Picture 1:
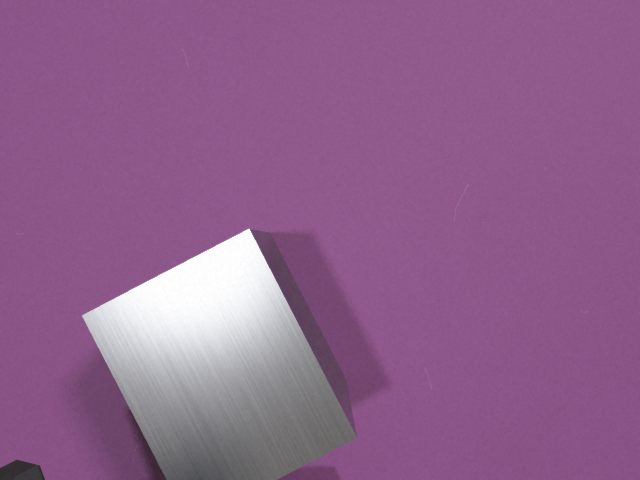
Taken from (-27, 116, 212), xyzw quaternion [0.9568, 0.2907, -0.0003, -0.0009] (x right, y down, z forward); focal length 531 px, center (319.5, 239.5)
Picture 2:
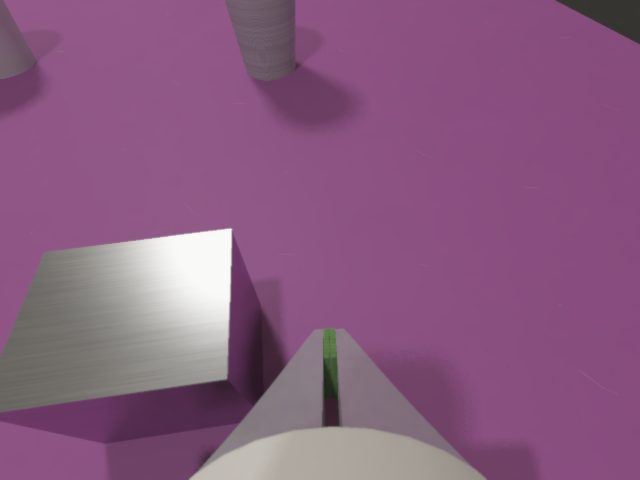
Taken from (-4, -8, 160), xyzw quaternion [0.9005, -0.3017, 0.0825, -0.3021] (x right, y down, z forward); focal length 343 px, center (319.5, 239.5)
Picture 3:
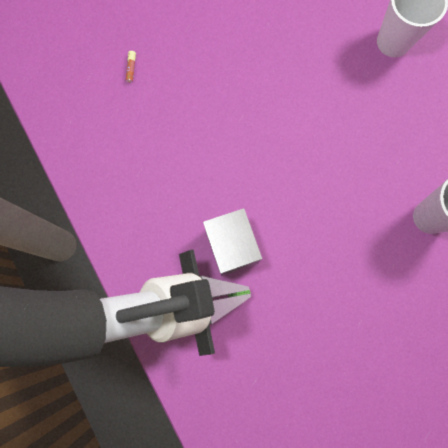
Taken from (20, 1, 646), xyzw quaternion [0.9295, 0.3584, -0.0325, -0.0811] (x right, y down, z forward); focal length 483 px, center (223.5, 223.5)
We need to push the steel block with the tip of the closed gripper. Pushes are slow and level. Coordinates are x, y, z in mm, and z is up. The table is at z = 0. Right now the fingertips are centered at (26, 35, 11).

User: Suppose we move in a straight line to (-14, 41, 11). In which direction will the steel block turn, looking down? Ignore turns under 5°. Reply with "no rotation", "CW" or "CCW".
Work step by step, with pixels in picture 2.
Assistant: The push goes from (329, 346) to (244, 392).
In picture 2, it goes mostly left.
The center of mass is at (164, 342). Projected to the push's height, it's at (183, 359).
The push's line passes below the center of mass.
Pushing left, below the center of mass, turns it clockwise.
Answer: CW

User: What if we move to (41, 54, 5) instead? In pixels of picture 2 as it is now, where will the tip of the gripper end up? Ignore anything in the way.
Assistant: (329, 301)
